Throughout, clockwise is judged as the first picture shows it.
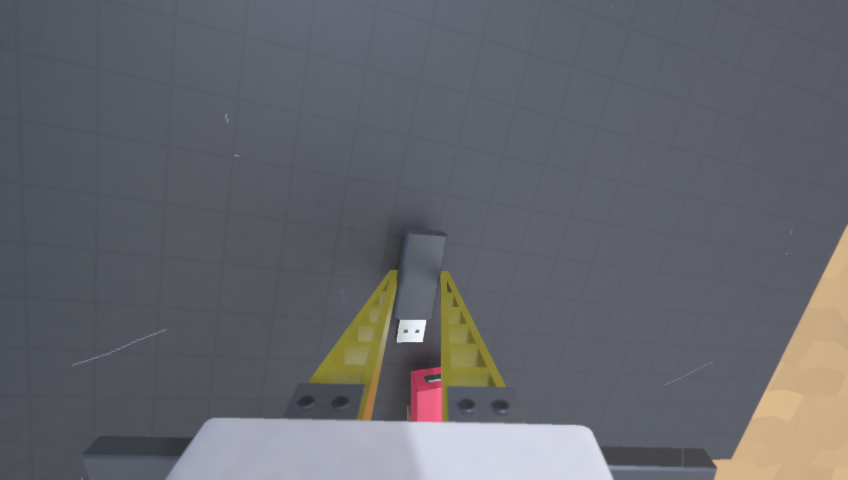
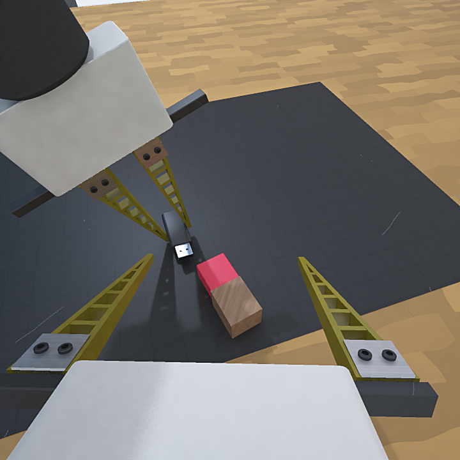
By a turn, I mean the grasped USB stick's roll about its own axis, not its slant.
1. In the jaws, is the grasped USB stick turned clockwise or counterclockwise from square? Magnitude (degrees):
counterclockwise, 17.4°

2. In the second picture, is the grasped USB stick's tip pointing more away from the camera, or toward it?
toward
